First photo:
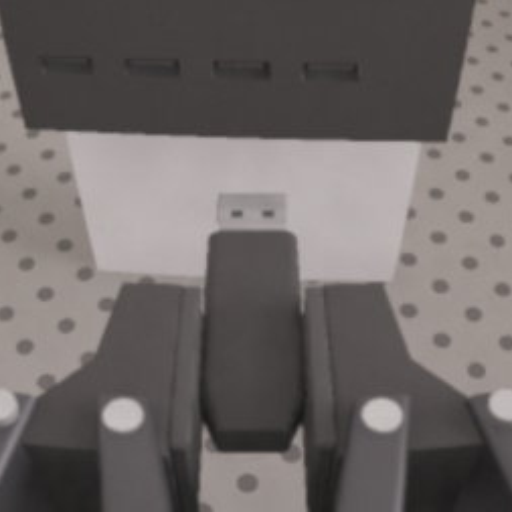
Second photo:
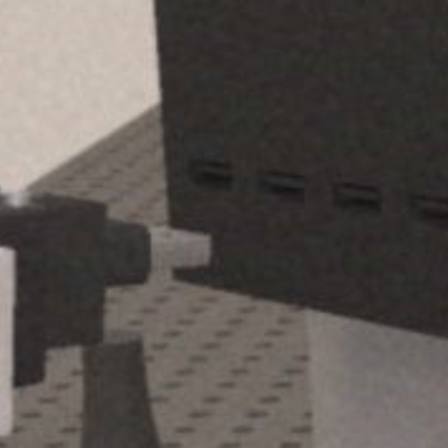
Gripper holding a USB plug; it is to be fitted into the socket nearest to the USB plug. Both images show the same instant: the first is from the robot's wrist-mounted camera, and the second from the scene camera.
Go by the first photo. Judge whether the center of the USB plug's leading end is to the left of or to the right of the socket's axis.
right
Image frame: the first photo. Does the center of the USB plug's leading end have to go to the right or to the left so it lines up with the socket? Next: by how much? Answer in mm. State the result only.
left, 4.2 mm
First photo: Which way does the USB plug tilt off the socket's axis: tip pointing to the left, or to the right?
left
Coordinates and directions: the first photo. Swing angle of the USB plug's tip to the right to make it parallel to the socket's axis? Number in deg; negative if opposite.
2
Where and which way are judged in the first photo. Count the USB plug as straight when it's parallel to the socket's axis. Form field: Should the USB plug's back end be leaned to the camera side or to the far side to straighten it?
The back end should be leaned 7° to the far side.
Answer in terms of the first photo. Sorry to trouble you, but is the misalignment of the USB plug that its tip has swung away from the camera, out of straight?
Yes
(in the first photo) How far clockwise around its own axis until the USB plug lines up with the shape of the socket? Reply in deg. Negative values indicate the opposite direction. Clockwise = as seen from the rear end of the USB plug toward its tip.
0
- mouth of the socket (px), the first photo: (240, 70)
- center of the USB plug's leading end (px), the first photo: (252, 201)
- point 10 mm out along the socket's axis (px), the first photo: (237, 100)
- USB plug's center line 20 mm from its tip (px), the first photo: (252, 284)
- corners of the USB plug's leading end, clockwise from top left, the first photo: (218, 191), (286, 191), (286, 211), (218, 211)
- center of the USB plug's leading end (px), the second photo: (185, 246)
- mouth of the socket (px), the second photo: (354, 199)
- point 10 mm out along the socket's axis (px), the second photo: (306, 209)
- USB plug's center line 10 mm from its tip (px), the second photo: (133, 249)
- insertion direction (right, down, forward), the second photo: [0.80, -0.21, 0.57]
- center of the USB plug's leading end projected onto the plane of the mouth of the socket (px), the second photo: (371, 207)
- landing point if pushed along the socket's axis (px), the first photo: (260, 74)
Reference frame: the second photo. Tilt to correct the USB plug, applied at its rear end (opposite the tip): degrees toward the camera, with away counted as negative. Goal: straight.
-4°
